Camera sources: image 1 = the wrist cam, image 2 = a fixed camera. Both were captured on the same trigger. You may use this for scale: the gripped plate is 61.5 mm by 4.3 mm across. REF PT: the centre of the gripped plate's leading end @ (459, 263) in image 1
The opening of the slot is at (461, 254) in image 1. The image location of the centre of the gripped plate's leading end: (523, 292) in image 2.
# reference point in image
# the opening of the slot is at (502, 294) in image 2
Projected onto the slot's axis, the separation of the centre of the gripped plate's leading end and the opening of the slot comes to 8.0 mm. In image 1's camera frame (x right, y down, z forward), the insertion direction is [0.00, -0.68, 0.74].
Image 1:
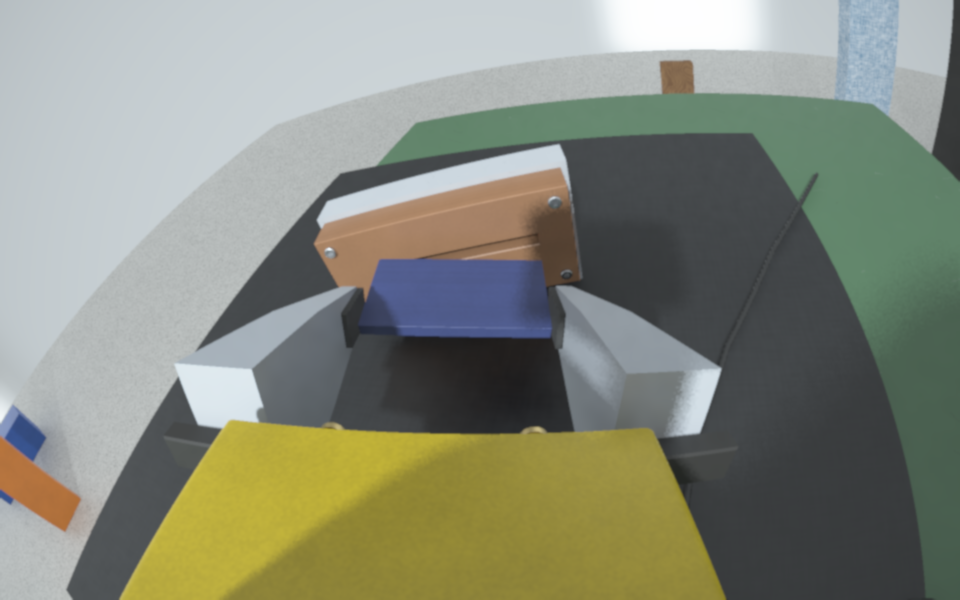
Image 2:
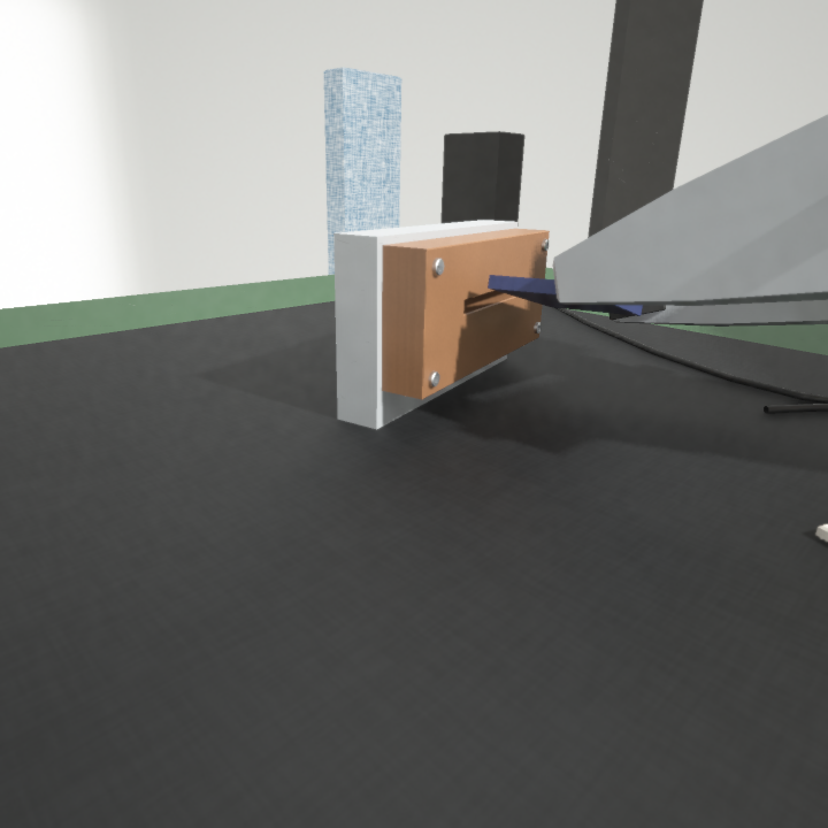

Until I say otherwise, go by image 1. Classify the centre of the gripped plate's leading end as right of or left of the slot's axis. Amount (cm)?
left, 0.04 cm
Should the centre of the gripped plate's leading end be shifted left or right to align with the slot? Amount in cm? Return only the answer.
right, 0.04 cm
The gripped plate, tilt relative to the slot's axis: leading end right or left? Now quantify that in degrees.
right, 1°
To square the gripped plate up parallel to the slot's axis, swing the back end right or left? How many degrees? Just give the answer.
right, 1°
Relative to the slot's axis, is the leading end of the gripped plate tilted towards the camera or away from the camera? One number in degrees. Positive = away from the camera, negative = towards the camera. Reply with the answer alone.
1
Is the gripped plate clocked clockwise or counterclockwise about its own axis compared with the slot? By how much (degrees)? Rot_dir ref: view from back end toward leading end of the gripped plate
clockwise, 14°
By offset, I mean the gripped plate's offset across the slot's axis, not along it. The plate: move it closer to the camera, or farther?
Farther
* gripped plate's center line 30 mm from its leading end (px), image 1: (454, 319)
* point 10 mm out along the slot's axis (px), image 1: (460, 270)
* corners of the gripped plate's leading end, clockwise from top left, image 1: (379, 258), (541, 260), (540, 269), (381, 267)
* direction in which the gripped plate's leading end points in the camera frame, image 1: [0.02, -0.66, 0.75]
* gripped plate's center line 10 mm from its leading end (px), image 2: (549, 295)
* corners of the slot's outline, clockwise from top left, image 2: (464, 300), (533, 279), (532, 290), (464, 314)
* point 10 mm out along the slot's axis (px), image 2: (527, 298)
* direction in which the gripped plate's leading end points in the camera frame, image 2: [-0.84, -0.18, 0.50]
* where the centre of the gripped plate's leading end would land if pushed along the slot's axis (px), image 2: (502, 290)
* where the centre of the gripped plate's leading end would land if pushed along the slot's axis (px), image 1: (460, 251)
